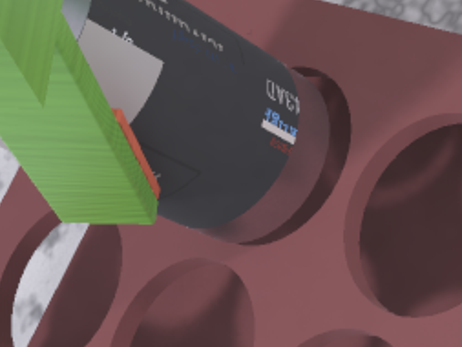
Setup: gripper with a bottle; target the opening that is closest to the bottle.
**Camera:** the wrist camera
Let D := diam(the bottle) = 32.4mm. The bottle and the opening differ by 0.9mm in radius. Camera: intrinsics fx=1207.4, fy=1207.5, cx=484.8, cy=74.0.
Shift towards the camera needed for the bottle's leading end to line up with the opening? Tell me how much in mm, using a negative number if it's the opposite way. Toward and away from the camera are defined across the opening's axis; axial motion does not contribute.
+0.6
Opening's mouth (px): [273, 153]
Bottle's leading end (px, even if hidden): [262, 158]
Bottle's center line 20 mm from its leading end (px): [185, 117]
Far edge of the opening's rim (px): [217, 123]
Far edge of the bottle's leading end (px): [215, 132]
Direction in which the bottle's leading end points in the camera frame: [0.50, 0.39, 0.78]
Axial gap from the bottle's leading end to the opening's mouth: 1.2 mm
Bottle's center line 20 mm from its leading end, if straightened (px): [184, 116]
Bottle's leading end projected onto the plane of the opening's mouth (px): [266, 160]
